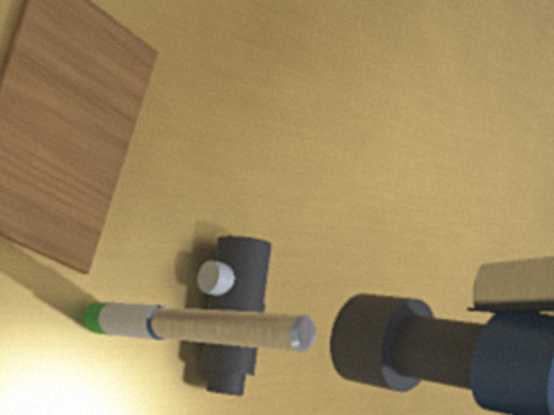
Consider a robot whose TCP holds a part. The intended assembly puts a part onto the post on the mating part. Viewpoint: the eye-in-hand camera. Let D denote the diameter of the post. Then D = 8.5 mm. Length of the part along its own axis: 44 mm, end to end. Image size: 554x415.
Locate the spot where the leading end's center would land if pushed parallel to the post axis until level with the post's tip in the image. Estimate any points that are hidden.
(312, 334)
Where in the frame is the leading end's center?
(357, 337)
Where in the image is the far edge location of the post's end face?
(316, 334)
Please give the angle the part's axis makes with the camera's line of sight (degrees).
53
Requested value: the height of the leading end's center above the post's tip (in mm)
12.4
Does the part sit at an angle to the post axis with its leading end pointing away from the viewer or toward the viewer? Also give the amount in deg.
0°
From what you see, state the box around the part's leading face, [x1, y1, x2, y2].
[328, 293, 384, 380]
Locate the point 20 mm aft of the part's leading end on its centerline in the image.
(443, 351)
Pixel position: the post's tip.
(307, 333)
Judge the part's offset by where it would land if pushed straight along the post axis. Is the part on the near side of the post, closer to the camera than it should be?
No
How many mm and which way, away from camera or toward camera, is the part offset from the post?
1.8 mm away from the camera.
